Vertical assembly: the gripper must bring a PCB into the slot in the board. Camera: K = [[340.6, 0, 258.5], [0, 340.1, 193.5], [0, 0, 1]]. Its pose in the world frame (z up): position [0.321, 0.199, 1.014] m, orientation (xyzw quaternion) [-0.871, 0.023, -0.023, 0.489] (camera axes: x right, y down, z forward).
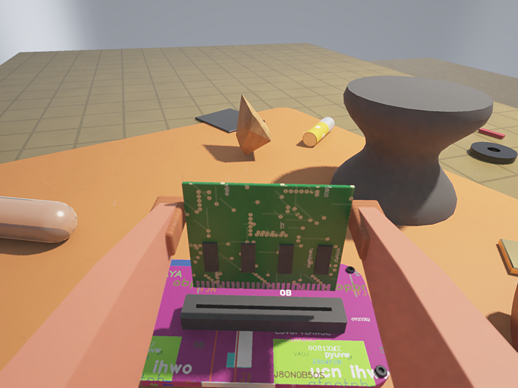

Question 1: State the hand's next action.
It's lined up and straight, so push it straight in.

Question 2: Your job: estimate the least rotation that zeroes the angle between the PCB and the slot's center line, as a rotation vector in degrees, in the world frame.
[0, 0, 0]

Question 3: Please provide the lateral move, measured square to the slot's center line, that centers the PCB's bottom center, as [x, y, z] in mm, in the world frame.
[0.1, 0.0, 0.0]

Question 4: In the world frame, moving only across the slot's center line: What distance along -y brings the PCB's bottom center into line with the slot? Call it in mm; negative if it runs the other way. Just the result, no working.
0.0
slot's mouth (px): (263, 307)
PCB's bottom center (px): (264, 288)
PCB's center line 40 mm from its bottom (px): (267, 205)
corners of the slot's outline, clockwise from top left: (197, 304), (330, 307), (331, 311), (196, 308)
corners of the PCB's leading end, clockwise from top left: (196, 284), (332, 288), (333, 291), (195, 287)
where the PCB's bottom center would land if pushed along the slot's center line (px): (263, 307)
